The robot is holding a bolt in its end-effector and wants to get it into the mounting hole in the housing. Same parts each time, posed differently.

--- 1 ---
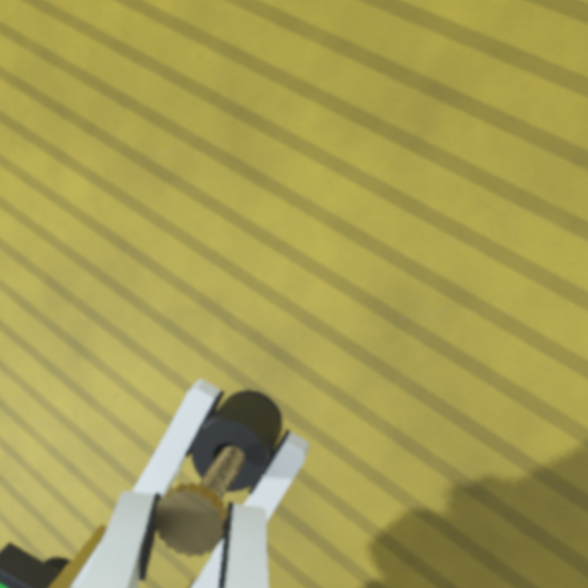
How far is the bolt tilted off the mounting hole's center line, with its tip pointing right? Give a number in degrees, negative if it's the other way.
+1

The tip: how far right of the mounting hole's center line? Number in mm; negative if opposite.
+1.9

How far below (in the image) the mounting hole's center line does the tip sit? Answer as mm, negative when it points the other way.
-0.9
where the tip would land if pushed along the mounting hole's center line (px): (235, 454)
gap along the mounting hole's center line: 2.4 mm

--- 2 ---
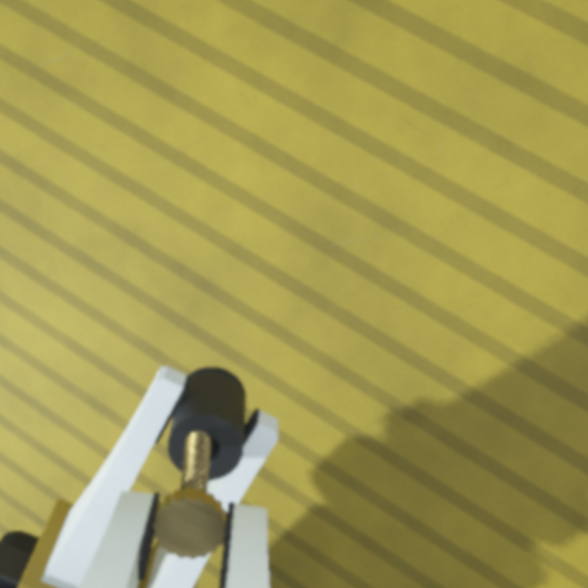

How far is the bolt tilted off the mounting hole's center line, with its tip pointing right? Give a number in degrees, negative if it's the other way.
-2

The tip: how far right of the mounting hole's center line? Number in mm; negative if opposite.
-1.8

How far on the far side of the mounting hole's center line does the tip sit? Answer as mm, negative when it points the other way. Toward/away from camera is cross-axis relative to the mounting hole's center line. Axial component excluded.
-2.7
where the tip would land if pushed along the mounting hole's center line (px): (199, 438)
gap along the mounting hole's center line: 1.8 mm

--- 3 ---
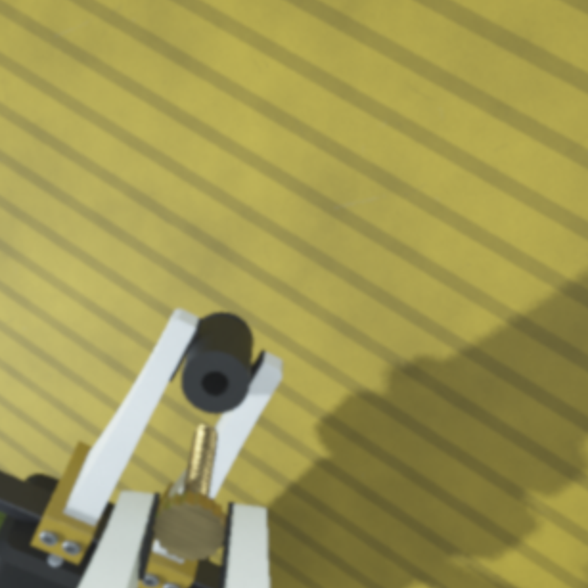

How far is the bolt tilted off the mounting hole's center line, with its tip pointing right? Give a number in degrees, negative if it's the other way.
0

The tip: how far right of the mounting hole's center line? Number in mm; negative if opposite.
0.0

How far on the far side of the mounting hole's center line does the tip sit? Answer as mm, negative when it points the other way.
0.0
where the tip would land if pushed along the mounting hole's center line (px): (215, 383)
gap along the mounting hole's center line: 26.3 mm

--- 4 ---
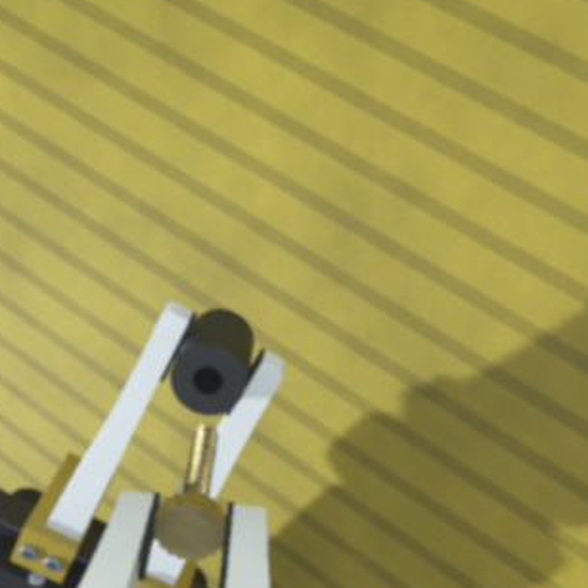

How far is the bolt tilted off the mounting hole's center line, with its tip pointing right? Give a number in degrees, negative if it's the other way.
-3

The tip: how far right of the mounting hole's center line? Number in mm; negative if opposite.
+3.4

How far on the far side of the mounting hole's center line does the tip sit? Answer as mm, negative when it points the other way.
+8.5
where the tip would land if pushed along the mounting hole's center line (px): (211, 415)
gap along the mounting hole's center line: 10.5 mm

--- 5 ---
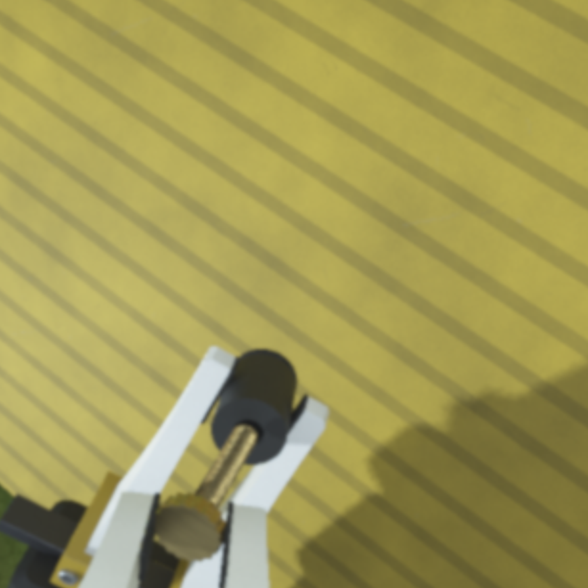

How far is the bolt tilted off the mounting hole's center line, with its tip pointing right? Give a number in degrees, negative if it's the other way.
+9

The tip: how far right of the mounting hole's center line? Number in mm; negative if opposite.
-0.6

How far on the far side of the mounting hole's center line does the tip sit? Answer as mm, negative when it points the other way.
-1.4
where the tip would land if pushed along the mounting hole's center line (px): (247, 427)
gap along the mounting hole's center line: 3.6 mm

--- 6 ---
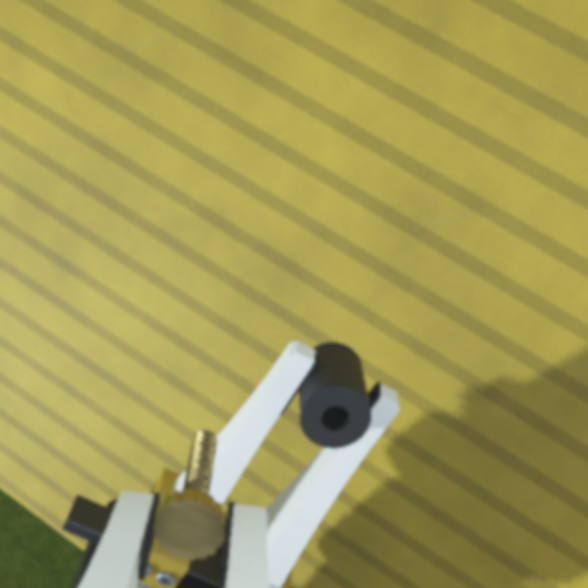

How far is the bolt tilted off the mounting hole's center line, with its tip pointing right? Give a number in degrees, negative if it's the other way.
0

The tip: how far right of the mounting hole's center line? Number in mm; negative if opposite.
-32.0

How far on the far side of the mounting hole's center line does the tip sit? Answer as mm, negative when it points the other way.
-4.5
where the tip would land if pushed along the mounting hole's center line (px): (212, 400)
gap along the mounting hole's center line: 19.2 mm

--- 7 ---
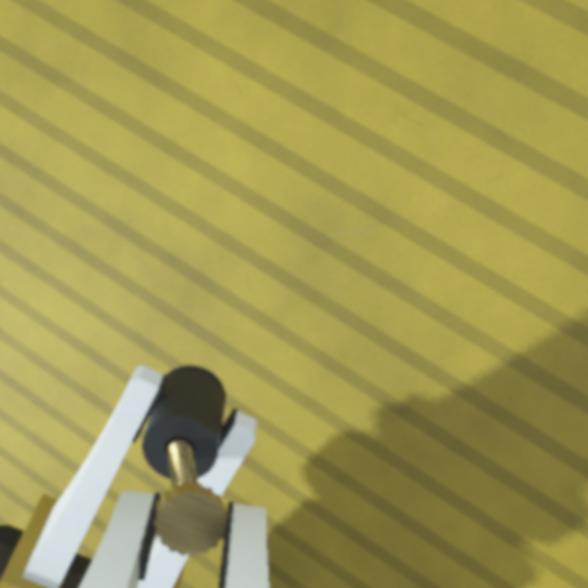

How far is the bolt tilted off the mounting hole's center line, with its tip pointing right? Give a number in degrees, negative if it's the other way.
-8

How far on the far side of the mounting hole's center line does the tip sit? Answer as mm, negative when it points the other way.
+0.1
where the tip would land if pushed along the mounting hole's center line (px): (180, 450)
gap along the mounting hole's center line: 0.8 mm

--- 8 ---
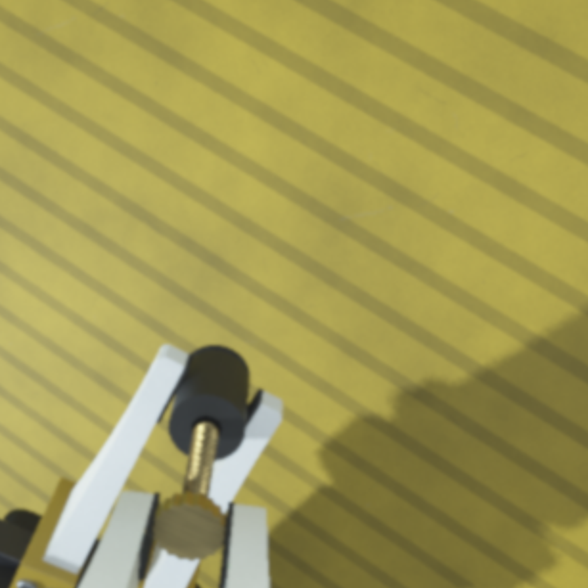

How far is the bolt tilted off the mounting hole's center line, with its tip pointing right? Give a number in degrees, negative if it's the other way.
0

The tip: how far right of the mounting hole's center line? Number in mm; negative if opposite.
0.0

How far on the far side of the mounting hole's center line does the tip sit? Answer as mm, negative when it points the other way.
0.0
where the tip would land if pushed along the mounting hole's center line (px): (206, 429)
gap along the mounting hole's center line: 1.8 mm
